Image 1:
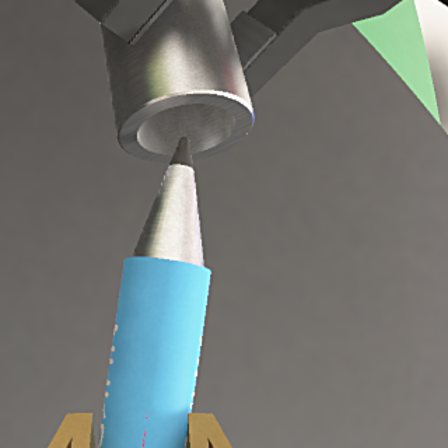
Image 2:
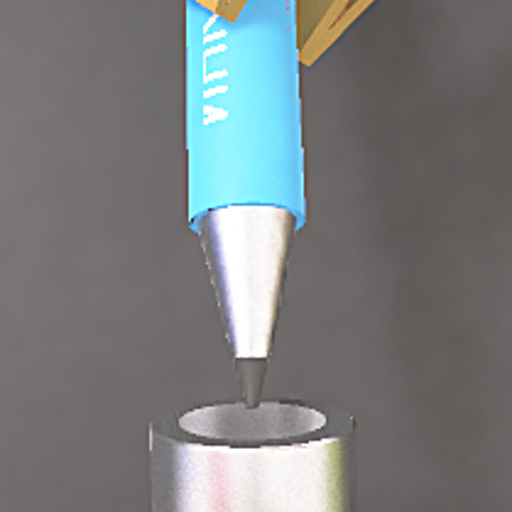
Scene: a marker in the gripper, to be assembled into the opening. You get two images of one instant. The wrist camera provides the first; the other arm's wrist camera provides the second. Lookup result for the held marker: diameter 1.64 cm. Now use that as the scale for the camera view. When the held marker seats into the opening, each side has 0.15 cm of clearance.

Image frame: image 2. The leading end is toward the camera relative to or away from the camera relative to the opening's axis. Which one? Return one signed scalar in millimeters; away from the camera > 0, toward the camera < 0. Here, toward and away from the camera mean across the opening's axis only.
0.6
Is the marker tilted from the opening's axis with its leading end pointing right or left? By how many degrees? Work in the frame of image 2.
0 deg
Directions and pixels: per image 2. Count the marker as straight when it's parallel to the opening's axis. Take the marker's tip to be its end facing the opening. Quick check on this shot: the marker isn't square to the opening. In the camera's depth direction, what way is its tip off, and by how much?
Toward the camera, 19°
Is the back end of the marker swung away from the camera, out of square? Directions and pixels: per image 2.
Yes
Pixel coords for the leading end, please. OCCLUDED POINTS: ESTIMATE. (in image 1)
(185, 138)
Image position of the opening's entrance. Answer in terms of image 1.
(186, 131)
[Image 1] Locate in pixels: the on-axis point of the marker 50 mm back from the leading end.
(149, 393)
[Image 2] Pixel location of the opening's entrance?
(251, 419)
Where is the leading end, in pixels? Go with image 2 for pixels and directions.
(252, 407)
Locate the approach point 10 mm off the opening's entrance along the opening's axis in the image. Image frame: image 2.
(249, 344)
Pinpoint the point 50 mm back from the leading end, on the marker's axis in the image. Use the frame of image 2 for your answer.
(242, 68)
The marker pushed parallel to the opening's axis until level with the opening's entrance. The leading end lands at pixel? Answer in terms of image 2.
(252, 418)
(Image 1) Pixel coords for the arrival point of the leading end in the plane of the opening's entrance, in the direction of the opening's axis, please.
(183, 131)
